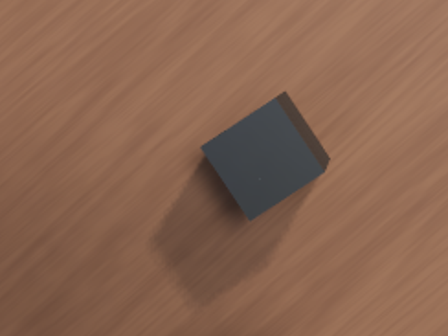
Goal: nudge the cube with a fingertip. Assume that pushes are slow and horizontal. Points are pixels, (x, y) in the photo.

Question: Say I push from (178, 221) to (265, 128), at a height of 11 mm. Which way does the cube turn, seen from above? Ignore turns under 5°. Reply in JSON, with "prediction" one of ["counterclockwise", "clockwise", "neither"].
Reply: {"prediction": "clockwise"}
